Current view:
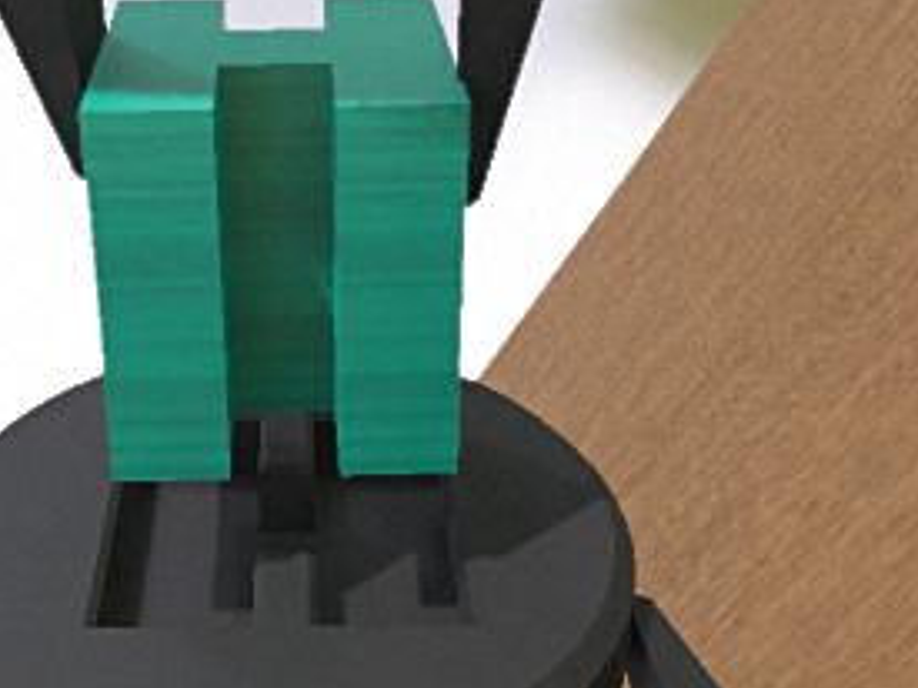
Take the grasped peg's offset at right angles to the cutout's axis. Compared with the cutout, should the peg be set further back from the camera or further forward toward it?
Further forward
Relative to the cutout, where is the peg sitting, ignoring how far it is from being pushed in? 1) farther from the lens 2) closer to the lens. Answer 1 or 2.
1
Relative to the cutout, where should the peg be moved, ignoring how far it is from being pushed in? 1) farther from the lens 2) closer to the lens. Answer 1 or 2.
2
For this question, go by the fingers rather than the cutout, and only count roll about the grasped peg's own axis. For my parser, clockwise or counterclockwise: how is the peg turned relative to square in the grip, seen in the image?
counterclockwise
